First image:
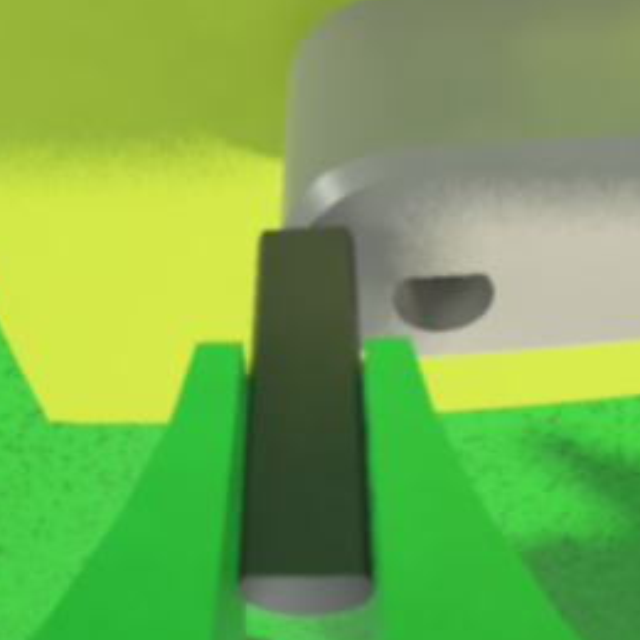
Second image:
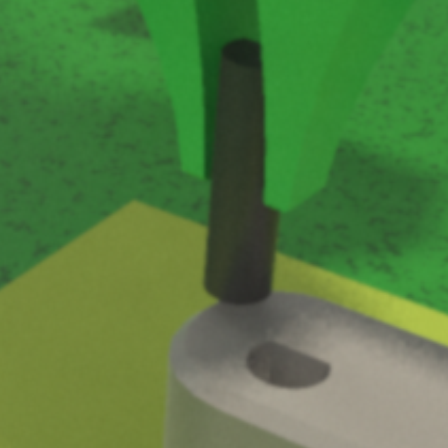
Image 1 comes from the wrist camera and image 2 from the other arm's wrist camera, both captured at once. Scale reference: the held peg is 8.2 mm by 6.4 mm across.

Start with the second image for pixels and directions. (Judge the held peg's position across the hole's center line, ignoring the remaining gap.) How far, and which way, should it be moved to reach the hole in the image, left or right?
6.5 mm right

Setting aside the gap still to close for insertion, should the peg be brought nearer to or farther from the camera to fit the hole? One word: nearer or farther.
nearer
